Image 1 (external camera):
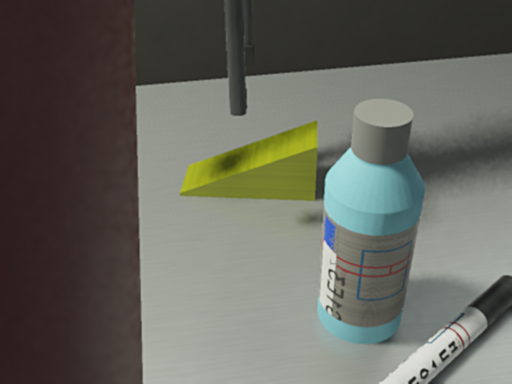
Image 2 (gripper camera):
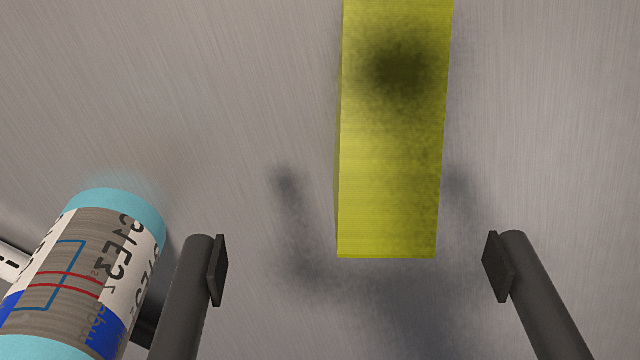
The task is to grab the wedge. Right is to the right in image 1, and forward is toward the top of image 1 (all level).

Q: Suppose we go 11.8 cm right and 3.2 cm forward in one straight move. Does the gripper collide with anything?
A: No.
